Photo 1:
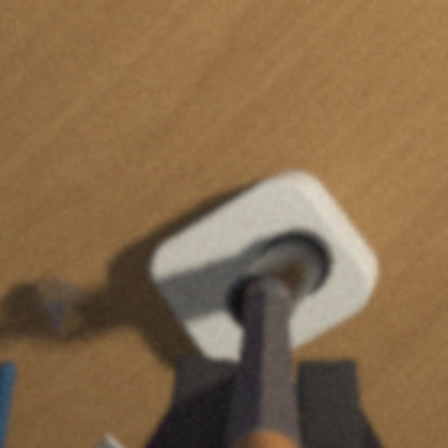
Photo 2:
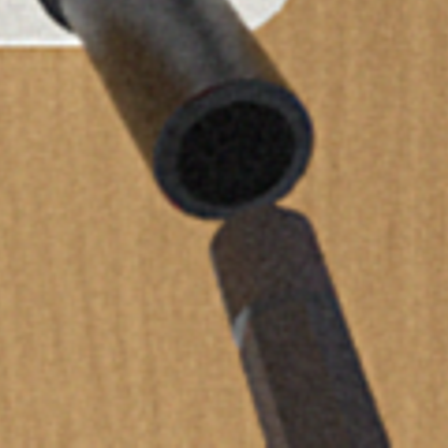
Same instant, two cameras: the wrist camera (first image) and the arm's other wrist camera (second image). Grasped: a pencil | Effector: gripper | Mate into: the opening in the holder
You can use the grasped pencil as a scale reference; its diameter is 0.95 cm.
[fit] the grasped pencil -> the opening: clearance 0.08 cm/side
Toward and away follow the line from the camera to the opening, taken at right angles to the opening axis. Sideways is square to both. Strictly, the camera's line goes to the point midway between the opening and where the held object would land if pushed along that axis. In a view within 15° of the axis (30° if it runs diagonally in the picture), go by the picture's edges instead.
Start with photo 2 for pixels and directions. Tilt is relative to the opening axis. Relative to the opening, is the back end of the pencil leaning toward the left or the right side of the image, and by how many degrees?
Toward the left side, 11 degrees

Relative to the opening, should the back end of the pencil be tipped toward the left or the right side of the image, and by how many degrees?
Toward the right side, 11 degrees

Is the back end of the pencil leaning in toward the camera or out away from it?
away

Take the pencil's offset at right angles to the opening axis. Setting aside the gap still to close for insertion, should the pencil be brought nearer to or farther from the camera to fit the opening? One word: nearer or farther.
nearer

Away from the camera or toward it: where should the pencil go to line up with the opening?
Toward it
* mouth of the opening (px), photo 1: [257, 305]
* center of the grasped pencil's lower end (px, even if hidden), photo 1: [267, 297]
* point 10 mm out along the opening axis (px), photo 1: [246, 317]
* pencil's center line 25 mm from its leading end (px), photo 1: [267, 324]
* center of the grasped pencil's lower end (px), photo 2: [259, 235]
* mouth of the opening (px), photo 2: [236, 154]
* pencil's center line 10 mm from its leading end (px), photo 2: [286, 318]
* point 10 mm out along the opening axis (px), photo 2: [273, 213]
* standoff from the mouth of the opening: 5.7 mm
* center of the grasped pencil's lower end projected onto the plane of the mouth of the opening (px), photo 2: [238, 201]
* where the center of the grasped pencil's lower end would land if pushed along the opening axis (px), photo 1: [273, 291]
